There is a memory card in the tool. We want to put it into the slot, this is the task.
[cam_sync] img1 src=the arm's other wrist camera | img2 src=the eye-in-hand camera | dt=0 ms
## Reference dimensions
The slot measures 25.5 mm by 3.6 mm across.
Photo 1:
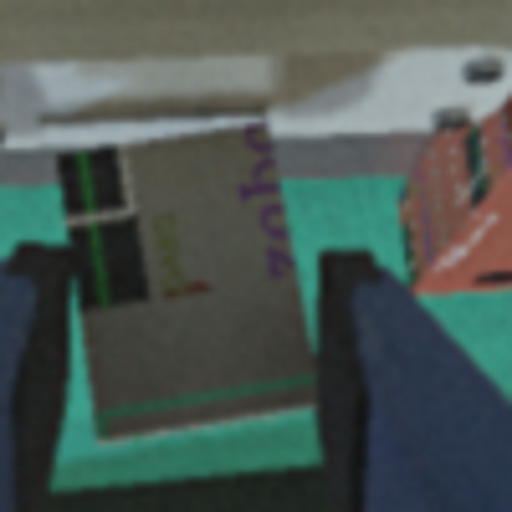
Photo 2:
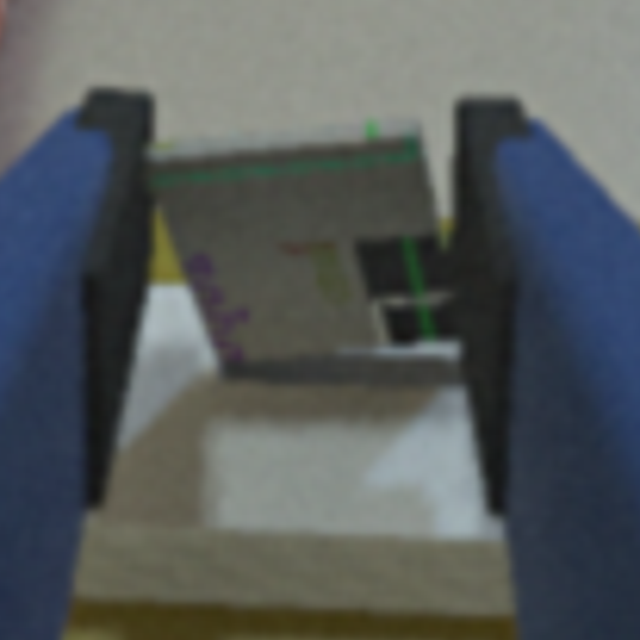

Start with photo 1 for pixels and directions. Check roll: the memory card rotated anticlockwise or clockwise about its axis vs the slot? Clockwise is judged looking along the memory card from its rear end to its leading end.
Anticlockwise
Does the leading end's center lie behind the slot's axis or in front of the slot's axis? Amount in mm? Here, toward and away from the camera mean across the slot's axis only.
Behind, 1.4 mm
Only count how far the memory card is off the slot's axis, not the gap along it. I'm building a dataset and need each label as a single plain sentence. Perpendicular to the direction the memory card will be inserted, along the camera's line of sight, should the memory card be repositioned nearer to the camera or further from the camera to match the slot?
It should be repositioned nearer to the camera.
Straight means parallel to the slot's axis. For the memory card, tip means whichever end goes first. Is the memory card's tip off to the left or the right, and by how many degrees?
The left, 6°
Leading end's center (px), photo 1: [162, 139]
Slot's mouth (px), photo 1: [153, 116]
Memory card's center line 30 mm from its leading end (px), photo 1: [207, 406]
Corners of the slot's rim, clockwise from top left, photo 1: [38, 115], [269, 105], [265, 116], [39, 126]
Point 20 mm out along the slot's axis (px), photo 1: [165, 291]
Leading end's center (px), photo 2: [339, 344]
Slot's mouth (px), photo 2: [348, 369]
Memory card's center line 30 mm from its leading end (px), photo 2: [282, 153]
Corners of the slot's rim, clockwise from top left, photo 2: [220, 349], [480, 356], [480, 390], [216, 382]
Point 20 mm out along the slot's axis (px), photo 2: [334, 251]
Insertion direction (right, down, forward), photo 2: [0.07, 0.70, 0.71]
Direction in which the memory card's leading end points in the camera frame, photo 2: [0.17, 0.70, 0.69]
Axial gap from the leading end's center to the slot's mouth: 2.3 mm
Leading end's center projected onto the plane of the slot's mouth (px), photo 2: [340, 357]
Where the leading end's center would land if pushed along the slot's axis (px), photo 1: [160, 119]
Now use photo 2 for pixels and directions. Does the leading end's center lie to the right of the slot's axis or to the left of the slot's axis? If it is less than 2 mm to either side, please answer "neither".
neither
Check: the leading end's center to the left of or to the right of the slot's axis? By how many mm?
Left, 0.6 mm
